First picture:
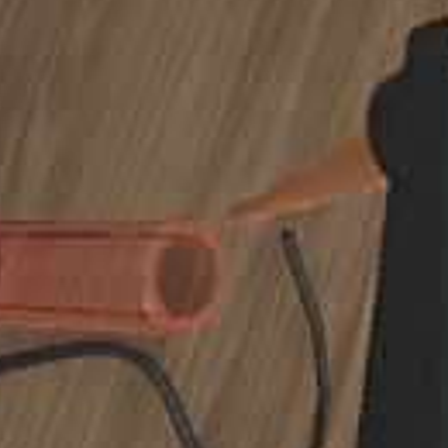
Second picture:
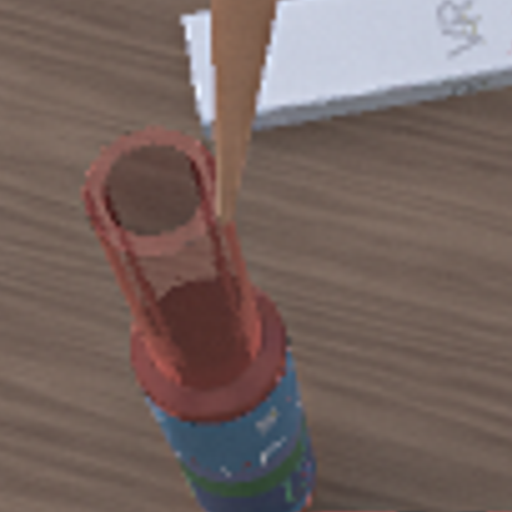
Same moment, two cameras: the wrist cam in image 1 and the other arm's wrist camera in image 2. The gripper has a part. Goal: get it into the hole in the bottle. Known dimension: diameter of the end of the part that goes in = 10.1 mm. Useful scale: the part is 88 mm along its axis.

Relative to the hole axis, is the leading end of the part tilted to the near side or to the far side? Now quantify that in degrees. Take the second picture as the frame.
17 degrees to the near side

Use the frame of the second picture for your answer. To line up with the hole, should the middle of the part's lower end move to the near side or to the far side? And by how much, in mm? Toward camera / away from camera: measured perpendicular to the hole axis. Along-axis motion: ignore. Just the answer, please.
7.6 mm to the far side

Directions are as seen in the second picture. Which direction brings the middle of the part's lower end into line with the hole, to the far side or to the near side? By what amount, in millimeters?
7.6 mm to the far side

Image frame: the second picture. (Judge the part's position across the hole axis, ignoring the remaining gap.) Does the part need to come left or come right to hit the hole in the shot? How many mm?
Left, 7.5 mm

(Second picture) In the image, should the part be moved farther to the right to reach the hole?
No

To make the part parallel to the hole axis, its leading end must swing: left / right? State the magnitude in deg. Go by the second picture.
15 degrees right
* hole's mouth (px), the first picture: (187, 276)
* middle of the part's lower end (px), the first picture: (228, 219)
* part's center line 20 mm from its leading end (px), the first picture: (294, 191)
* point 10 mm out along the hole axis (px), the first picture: (237, 277)
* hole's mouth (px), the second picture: (153, 189)
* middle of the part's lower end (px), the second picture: (225, 218)
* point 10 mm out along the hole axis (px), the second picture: (140, 154)
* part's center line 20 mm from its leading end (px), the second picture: (235, 97)
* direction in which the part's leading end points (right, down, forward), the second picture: [-0.16, 0.61, 0.78]
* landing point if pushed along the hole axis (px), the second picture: (227, 225)
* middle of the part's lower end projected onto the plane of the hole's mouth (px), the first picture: (218, 219)
